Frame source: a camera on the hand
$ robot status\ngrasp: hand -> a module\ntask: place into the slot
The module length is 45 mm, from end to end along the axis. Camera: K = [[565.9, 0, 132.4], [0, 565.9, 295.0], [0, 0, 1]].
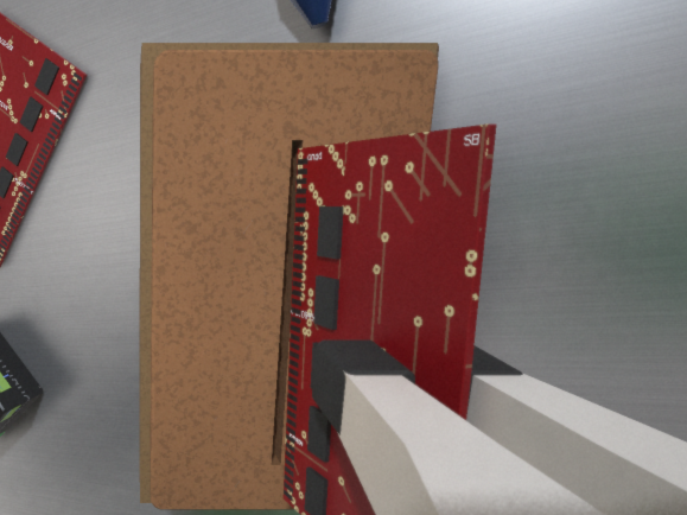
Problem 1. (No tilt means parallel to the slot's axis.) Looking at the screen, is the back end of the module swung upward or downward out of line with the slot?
upward
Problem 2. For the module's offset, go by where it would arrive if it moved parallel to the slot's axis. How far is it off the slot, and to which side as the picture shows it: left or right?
1.3 mm to the left
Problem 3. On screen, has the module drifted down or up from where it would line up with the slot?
Down
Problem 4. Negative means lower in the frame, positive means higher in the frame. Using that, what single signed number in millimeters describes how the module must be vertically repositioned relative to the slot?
+1.5 mm
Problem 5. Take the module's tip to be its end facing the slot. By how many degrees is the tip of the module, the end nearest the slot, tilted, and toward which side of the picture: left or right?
18° to the left
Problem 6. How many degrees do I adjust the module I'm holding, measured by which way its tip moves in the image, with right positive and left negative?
18°
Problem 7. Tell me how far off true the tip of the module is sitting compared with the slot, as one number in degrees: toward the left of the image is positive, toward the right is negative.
18°
